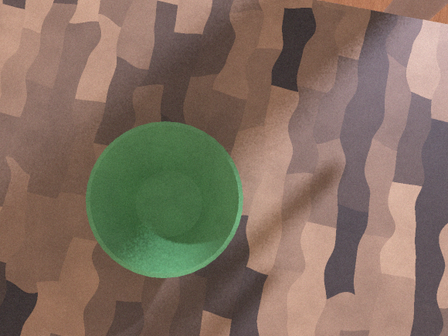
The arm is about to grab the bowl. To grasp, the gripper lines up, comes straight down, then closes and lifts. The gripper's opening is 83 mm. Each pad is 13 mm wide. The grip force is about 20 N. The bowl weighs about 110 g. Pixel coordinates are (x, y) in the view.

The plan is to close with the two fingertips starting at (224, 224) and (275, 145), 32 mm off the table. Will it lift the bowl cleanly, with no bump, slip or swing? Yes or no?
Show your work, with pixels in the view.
Way in: a finger hits the bowl at (224, 242).
Answer: No
